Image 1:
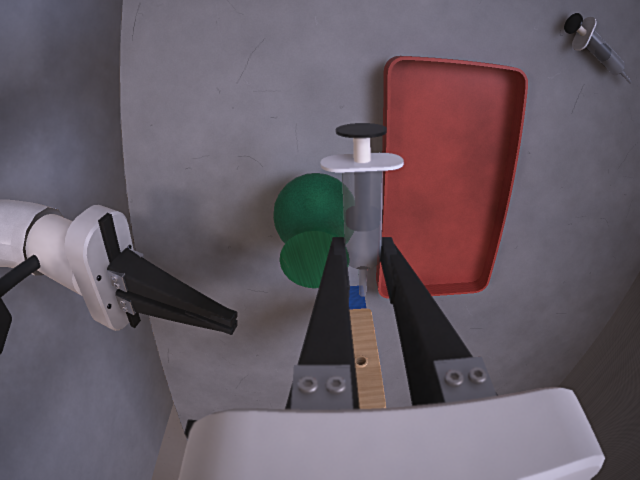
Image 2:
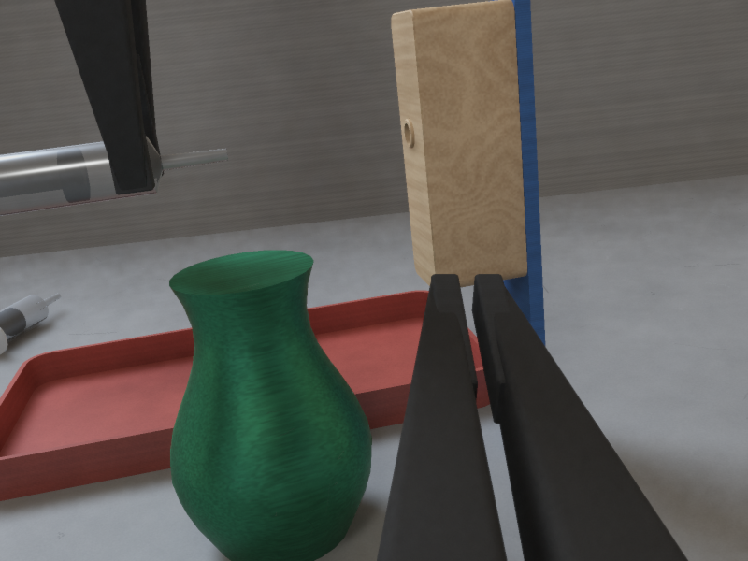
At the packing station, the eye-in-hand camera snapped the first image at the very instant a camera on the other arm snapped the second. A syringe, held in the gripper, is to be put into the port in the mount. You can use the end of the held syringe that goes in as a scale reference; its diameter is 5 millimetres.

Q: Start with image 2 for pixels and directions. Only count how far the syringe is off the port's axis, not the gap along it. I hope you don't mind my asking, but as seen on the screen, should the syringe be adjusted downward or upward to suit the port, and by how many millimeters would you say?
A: Downward, 1 mm
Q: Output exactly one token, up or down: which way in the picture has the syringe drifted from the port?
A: up
